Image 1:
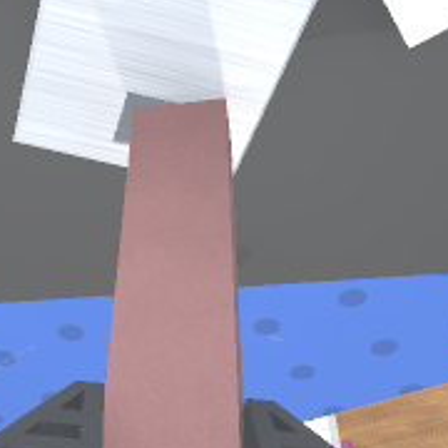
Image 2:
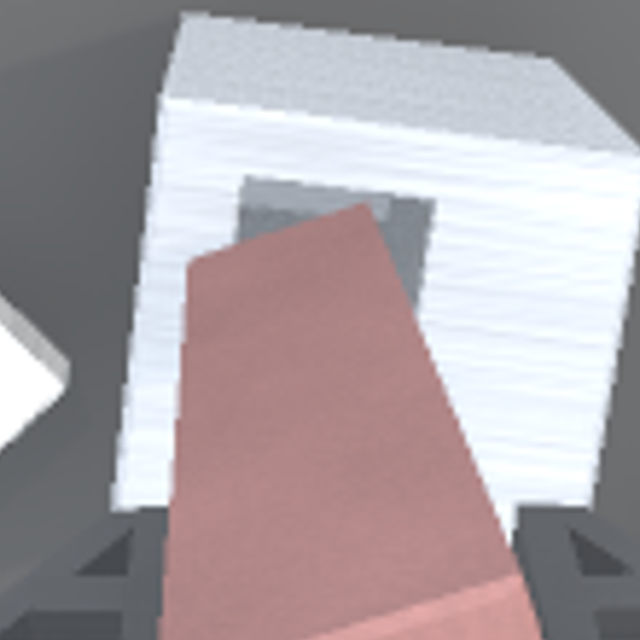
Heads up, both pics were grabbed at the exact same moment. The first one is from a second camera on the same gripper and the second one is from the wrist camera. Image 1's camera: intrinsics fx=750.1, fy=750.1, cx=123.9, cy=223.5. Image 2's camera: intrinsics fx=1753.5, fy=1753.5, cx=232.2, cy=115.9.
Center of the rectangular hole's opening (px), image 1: [164, 128]
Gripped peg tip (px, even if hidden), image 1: [183, 125]
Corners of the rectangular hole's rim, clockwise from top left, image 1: [128, 92], [217, 114], [198, 160], [113, 141]
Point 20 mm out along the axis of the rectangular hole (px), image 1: [164, 184]
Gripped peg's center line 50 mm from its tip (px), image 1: [179, 299]
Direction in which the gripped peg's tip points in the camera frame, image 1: [0.07, -0.72, 0.69]
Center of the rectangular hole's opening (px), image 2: [330, 251]
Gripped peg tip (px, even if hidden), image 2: [296, 286]
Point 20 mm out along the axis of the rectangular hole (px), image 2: [338, 306]
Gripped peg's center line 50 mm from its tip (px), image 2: [323, 442]
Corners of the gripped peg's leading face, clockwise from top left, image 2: [196, 262], [362, 208], [396, 311], [231, 363]
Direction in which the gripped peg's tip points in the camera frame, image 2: [-0.01, -0.15, 0.99]
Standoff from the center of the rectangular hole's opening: 3 mm
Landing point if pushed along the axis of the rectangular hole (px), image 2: [296, 279]
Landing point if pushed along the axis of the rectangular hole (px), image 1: [183, 118]
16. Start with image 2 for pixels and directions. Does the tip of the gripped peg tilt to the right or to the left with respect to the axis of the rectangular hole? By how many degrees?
Left, 1°
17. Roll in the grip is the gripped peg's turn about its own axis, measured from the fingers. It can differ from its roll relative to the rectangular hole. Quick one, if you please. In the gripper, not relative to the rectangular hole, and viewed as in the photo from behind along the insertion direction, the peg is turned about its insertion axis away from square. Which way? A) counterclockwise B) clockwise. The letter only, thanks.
A
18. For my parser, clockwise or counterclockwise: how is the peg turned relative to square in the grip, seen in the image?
counterclockwise
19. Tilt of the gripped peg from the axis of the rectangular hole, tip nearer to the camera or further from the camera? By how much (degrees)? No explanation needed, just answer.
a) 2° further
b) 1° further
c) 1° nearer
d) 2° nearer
a
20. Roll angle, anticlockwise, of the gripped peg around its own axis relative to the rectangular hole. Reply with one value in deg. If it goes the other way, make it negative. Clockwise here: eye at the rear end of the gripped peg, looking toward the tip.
25
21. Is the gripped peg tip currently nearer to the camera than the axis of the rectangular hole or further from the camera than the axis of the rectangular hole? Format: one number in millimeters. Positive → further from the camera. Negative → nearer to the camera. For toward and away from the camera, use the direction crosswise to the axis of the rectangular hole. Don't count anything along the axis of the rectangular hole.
3
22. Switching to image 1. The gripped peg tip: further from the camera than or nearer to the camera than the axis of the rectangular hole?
Nearer
